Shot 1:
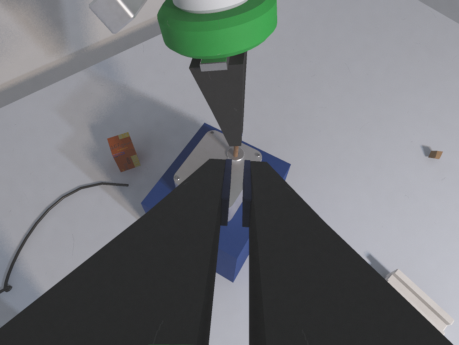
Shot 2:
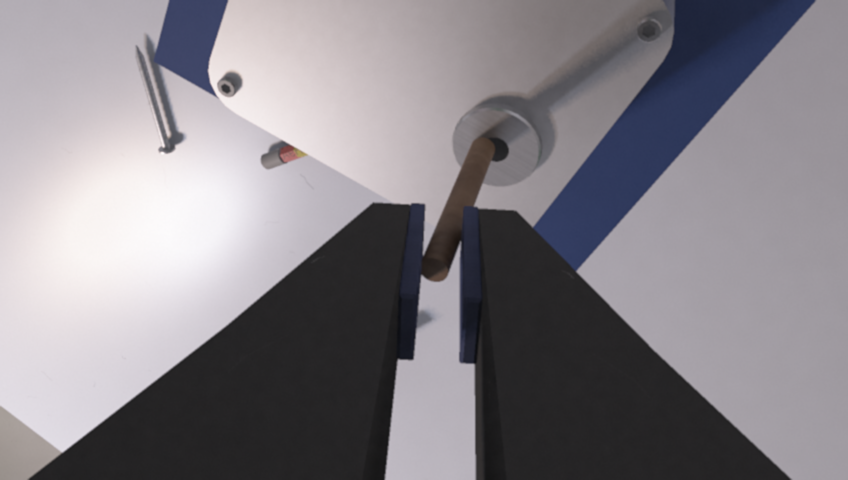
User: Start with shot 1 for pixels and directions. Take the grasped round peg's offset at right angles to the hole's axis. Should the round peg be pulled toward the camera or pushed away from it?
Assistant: pushed
